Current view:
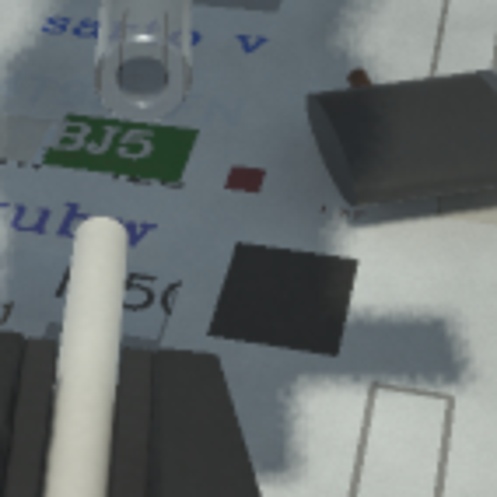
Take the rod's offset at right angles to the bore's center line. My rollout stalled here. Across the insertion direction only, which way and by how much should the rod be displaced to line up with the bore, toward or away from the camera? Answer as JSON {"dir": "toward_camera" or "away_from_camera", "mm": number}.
{"dir": "toward_camera", "mm": 2.8}
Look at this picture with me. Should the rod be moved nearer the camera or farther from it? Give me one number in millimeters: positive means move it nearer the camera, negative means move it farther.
+2.8 mm
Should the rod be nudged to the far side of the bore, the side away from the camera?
No
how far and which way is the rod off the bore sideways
2.8 mm left
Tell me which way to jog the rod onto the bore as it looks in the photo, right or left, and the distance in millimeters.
Right, 2.8 millimeters
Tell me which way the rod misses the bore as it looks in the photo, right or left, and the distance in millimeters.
Left, 2.8 millimeters
